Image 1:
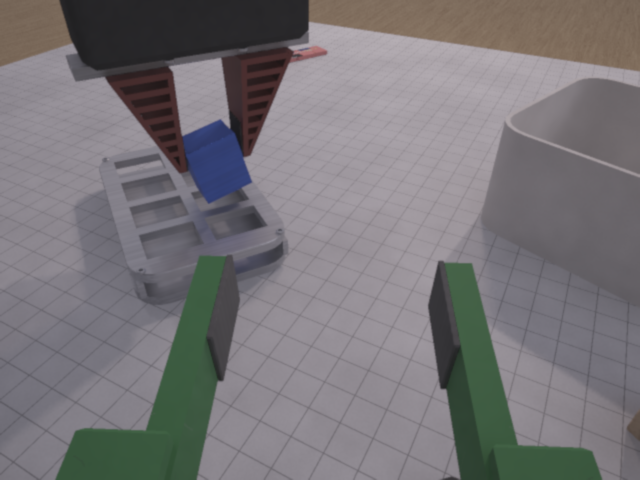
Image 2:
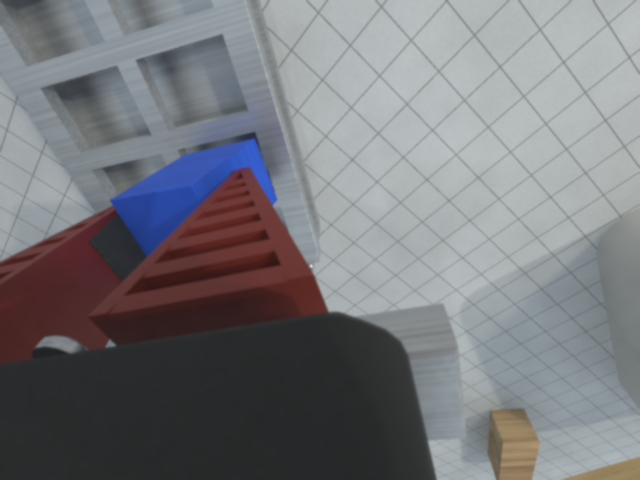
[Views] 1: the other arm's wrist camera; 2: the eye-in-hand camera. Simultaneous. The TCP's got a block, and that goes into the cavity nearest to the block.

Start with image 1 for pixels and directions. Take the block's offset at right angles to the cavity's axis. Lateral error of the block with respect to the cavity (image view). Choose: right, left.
Right
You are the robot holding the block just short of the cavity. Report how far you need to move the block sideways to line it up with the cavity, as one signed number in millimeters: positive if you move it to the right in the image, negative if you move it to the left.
-3 mm
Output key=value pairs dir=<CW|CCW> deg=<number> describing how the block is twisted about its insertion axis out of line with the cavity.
dir=CCW deg=3
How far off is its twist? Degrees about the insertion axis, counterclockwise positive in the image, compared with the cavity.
+3
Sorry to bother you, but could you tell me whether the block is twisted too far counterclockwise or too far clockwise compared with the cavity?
Counterclockwise
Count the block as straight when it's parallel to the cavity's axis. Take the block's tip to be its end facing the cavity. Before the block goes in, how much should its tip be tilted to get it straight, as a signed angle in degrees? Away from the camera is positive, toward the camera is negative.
-2°
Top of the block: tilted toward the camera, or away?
Toward
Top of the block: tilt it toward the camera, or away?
Away
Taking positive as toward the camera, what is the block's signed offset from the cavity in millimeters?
-1 mm
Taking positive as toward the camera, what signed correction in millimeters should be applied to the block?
+1 mm
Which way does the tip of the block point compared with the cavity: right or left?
Right
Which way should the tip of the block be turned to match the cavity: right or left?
Left
